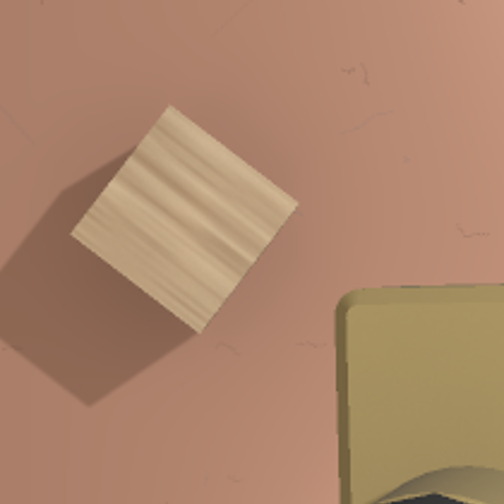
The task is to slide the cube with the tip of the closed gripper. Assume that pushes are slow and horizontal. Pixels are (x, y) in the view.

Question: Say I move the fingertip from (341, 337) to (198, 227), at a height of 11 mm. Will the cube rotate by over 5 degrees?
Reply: No.
